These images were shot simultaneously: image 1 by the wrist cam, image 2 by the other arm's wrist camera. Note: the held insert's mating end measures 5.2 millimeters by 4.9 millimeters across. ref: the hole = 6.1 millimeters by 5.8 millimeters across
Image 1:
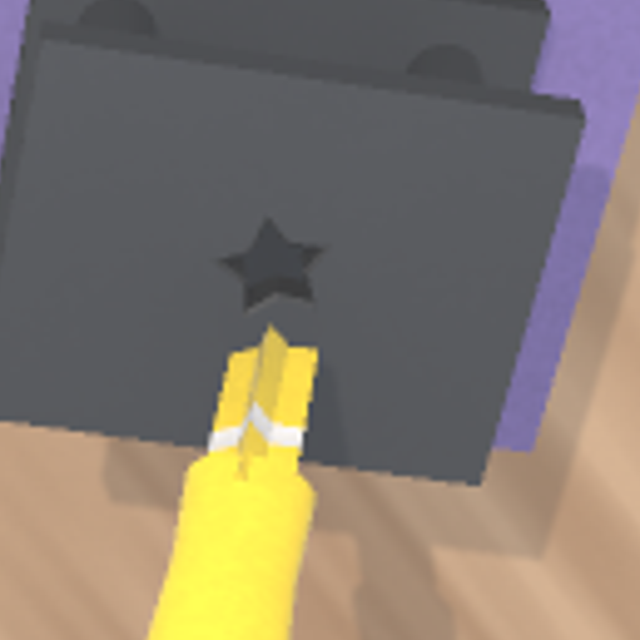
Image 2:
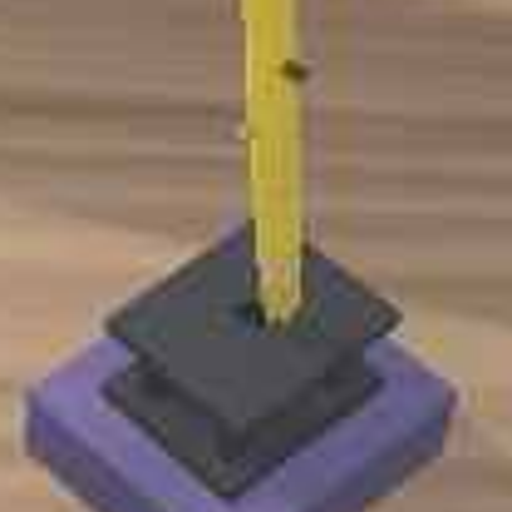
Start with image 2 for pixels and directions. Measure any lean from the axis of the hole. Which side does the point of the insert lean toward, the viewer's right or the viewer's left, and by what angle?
The viewer's right, 7°
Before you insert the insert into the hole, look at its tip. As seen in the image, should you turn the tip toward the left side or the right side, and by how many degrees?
The left side, 7 degrees
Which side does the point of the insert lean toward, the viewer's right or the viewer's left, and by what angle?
The viewer's right, 7°
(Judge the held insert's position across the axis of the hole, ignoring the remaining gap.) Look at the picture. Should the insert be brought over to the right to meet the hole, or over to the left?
left
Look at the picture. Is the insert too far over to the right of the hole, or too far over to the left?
right
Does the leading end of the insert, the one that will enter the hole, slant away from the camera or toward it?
away
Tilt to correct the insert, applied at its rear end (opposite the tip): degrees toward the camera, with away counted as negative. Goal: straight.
-8°
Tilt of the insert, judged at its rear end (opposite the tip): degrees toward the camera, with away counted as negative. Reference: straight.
8°
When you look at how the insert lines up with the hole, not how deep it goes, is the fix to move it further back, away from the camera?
Yes
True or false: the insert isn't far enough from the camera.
True
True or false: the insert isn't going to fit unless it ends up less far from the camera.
False
